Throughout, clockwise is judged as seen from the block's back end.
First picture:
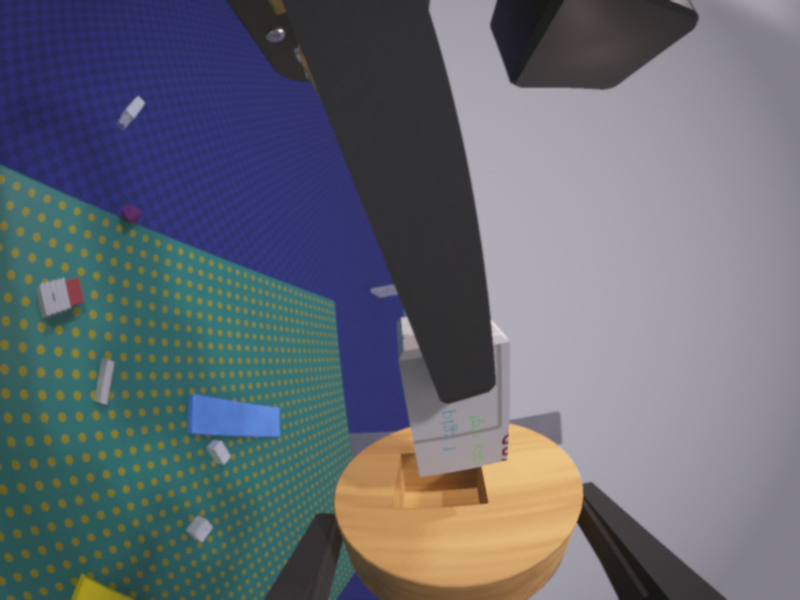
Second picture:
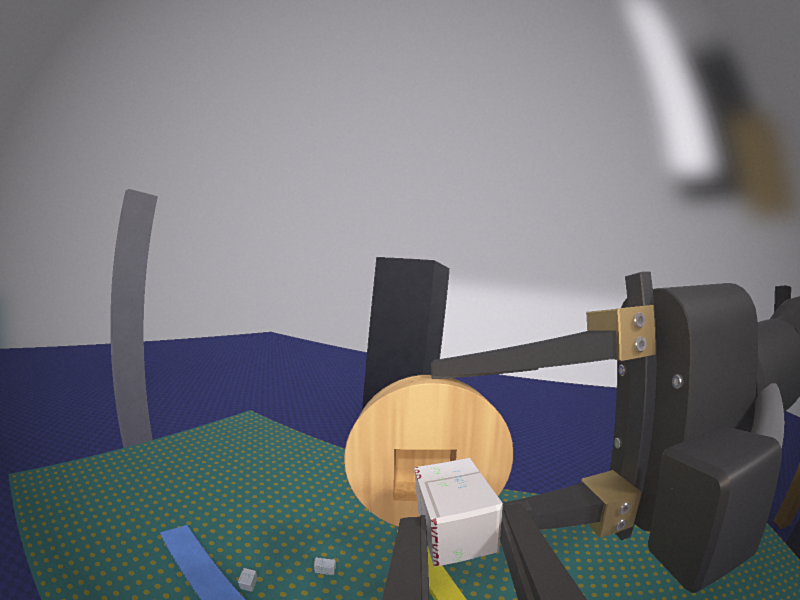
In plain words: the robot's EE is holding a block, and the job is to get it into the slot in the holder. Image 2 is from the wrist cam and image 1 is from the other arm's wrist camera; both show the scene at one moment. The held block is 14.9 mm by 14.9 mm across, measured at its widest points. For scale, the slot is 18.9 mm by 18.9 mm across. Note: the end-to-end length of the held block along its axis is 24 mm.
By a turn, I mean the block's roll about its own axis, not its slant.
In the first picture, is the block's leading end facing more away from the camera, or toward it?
Away
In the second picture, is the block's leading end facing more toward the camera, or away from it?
Away
